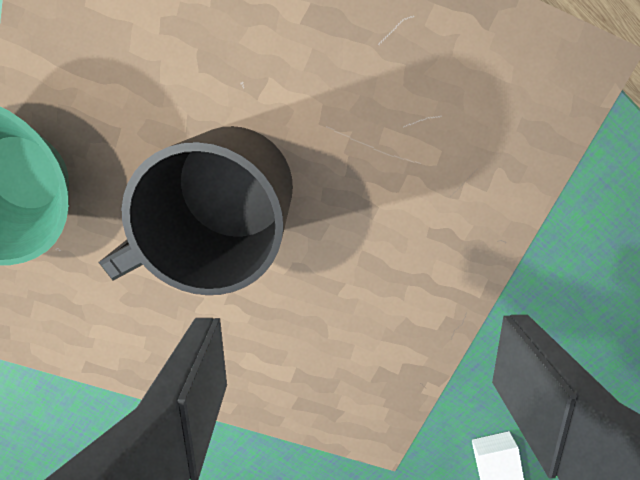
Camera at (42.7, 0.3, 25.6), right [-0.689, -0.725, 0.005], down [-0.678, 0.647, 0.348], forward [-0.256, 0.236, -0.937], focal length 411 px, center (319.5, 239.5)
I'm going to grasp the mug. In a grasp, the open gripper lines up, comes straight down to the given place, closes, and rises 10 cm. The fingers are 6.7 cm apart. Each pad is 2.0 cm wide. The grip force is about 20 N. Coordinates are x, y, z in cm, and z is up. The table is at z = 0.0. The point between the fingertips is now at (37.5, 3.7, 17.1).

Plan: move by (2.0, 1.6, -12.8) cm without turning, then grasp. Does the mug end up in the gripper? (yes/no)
yes

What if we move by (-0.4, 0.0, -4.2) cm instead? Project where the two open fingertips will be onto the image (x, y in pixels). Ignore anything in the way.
(260, 286) and (454, 284)

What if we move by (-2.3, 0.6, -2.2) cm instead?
(279, 364) and (492, 362)

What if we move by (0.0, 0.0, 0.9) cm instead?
(216, 375) and (512, 372)
